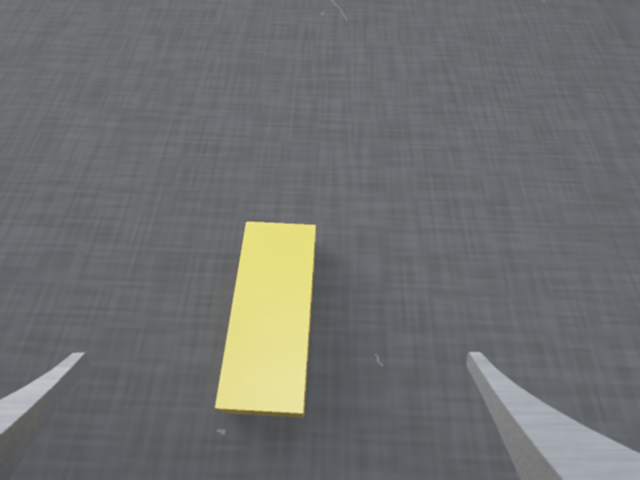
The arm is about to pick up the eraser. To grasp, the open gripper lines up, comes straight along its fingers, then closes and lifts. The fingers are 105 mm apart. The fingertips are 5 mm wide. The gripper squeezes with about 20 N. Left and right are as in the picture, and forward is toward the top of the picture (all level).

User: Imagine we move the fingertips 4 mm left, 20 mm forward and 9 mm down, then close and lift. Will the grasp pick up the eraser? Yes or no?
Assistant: Yes
